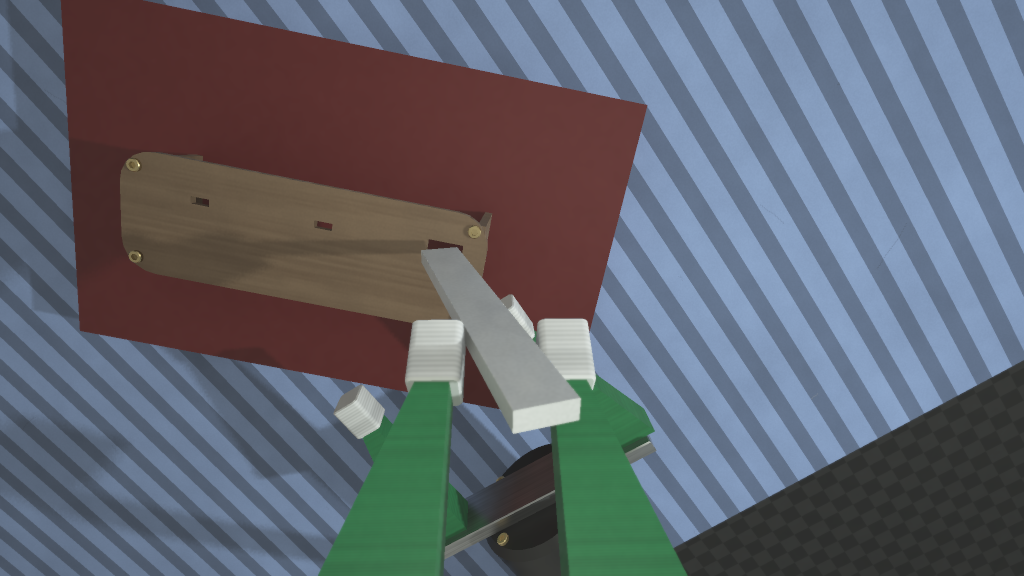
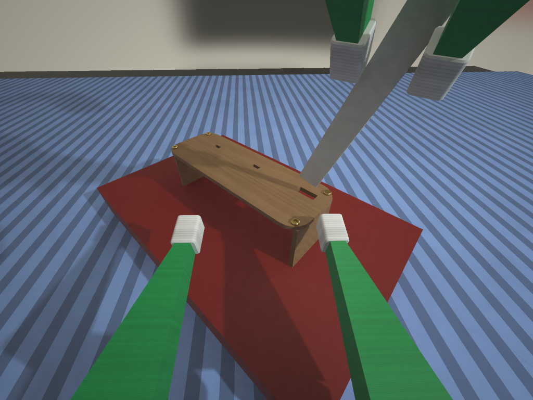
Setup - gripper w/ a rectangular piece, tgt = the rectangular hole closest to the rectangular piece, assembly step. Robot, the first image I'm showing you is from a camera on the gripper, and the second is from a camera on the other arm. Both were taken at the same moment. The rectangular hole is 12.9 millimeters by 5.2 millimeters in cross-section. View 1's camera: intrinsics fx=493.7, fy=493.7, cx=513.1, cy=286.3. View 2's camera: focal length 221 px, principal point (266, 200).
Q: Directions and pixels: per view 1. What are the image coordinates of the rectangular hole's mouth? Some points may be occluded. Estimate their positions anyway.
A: (444, 249)
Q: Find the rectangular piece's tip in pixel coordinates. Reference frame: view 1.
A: (439, 255)
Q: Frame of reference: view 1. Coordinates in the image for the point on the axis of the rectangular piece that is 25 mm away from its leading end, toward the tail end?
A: (456, 280)
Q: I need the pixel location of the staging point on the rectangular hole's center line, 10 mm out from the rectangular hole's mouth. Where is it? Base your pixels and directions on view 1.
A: (439, 255)
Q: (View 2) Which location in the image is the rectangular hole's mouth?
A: (306, 193)
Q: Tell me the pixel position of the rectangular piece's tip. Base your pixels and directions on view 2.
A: (309, 179)
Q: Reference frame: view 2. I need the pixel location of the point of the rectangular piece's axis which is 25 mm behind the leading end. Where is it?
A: (330, 149)
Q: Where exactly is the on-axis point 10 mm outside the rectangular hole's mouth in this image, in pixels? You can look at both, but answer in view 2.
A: (308, 180)
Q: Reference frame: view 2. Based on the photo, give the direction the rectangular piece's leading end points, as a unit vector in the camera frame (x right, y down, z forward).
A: [-0.26, 0.52, 0.81]
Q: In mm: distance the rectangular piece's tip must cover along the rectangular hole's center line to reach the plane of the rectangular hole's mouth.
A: 10 mm
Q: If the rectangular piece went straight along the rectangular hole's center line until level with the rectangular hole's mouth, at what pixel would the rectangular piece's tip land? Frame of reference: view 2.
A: (306, 192)
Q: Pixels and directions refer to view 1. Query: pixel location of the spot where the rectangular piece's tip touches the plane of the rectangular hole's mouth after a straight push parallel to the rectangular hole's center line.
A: (444, 248)
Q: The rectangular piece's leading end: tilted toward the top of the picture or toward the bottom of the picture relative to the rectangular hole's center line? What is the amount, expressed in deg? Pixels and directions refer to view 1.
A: 5° up
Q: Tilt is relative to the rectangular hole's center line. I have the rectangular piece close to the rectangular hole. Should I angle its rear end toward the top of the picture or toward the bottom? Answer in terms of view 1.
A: Top
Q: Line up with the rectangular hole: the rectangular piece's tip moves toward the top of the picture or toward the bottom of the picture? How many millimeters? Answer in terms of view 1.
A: 0 mm
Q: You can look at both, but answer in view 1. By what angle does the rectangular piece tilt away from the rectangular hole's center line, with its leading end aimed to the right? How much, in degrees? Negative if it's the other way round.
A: -20
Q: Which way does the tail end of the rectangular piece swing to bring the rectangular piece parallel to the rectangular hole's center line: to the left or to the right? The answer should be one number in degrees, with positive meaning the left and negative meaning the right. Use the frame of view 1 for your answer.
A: 20
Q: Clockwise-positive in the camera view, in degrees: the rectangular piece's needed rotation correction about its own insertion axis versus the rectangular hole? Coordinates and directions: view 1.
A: 11°
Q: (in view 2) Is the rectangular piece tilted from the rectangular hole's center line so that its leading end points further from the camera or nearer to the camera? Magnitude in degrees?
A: 11° further
